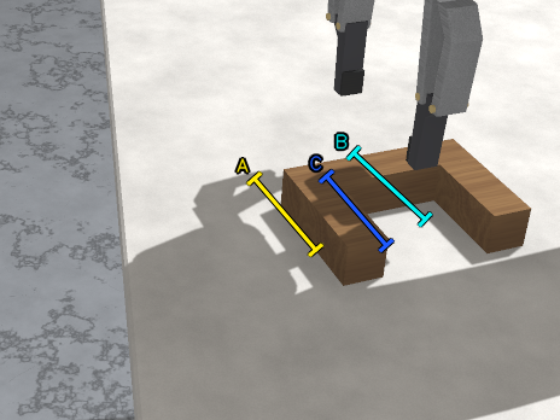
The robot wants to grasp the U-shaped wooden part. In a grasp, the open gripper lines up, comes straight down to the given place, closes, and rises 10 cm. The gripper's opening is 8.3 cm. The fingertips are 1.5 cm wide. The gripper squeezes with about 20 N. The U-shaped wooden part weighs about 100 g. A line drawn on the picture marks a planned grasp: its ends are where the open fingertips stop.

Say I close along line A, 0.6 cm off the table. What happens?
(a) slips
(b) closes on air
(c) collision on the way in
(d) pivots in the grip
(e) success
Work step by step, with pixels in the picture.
Open fingertips: (254, 178) and (315, 249)
Way in: a finger hits the U-shaped wooden part at (324, 219).
Answer: c
